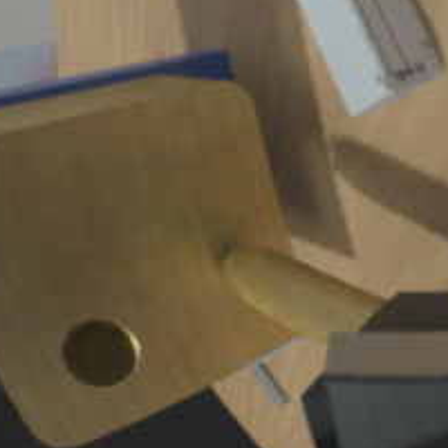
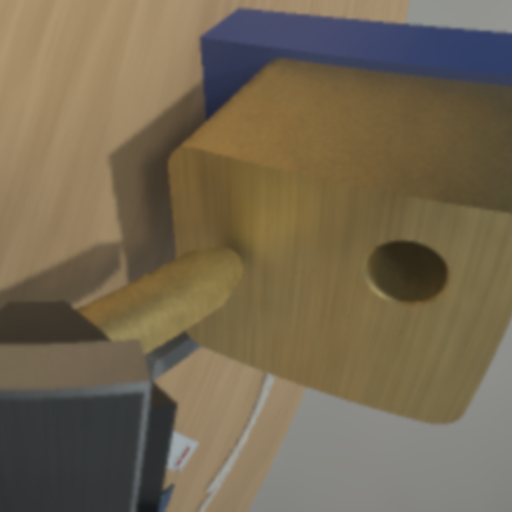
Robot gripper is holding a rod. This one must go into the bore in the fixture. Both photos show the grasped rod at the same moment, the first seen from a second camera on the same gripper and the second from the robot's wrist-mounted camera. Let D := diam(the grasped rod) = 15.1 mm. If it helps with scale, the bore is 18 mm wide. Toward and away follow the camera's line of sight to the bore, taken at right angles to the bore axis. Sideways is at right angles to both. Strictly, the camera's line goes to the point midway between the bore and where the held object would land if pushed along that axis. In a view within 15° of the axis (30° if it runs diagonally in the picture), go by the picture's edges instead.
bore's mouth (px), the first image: (101, 355)
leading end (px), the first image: (238, 262)
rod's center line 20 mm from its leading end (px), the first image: (298, 295)
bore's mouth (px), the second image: (405, 274)
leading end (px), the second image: (228, 263)
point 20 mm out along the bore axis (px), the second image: (373, 346)
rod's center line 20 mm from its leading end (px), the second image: (168, 300)
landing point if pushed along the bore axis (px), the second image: (233, 257)
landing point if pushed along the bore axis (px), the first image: (233, 259)
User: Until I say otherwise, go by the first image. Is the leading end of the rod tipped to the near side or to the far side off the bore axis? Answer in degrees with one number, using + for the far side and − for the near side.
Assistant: -15
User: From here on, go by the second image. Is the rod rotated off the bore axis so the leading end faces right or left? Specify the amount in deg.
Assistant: right, 13°
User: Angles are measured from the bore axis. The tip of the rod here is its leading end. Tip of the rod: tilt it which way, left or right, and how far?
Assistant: 13° to the left
